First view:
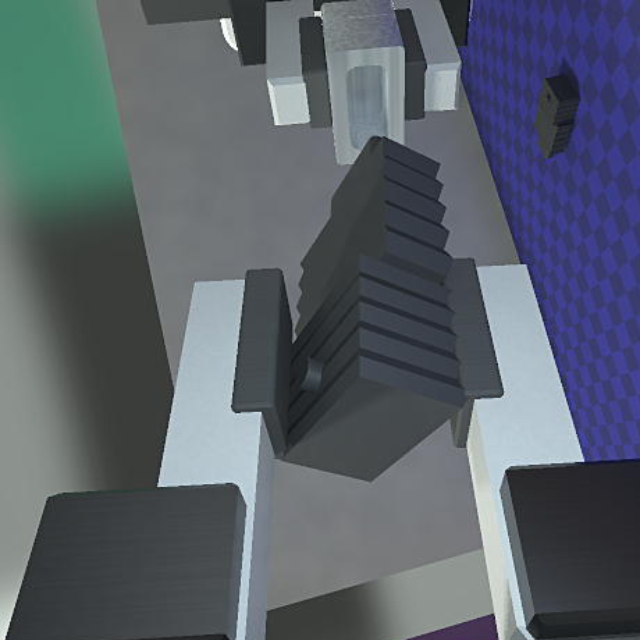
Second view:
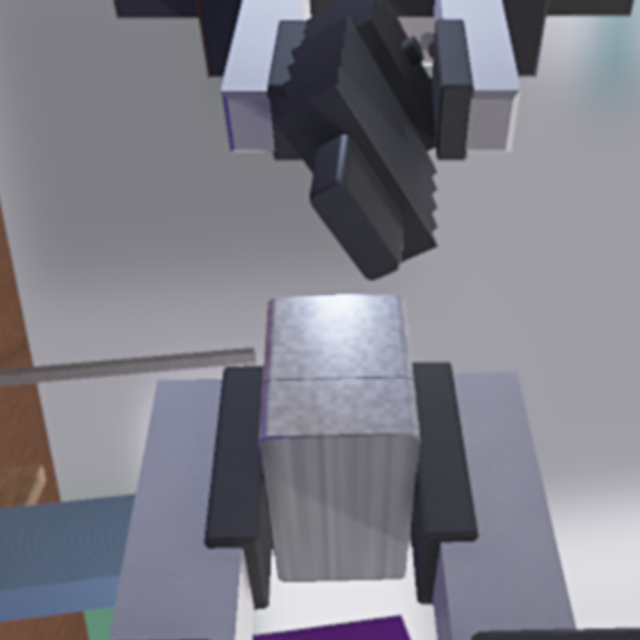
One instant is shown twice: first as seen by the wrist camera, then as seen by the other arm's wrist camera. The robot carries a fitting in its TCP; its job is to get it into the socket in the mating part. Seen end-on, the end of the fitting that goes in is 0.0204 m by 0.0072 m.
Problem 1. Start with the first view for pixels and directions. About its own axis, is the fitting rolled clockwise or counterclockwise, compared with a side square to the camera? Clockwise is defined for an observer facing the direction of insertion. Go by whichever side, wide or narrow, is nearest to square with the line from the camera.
clockwise
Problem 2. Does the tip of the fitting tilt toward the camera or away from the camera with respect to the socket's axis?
away
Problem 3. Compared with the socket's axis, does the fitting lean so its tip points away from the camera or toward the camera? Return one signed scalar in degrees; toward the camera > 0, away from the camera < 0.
-2
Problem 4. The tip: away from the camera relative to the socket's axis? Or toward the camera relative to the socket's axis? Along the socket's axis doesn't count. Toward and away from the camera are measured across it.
toward
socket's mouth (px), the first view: (368, 110)
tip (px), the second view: (356, 235)
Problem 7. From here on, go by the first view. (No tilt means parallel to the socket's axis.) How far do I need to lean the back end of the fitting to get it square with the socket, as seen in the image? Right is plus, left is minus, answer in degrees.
5°
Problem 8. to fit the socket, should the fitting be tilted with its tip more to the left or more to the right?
left
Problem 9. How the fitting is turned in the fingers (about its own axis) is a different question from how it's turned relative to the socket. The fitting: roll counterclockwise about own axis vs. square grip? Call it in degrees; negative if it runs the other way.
-31
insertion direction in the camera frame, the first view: [-0.11, -0.79, 0.60]
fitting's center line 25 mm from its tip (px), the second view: (364, 153)
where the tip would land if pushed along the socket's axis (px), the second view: (363, 360)
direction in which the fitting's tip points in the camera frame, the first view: [-0.01, -0.78, 0.63]
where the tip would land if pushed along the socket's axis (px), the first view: (352, 96)
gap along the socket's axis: 30 mm
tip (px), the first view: (364, 174)
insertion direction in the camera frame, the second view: [0.03, 0.75, -0.66]
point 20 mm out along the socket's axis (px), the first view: (377, 160)
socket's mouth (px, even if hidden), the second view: (338, 381)
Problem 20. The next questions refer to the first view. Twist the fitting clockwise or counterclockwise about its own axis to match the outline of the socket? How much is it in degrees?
counterclockwise, 31 deg
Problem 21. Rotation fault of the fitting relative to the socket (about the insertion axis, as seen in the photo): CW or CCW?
CW
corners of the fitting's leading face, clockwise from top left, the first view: (372, 133), (401, 147), (357, 211), (330, 200)
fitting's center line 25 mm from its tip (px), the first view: (365, 256)
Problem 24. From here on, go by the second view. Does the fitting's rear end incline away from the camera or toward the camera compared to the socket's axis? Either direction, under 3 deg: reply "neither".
neither
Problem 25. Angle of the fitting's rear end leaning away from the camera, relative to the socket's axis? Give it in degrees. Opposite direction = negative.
-2
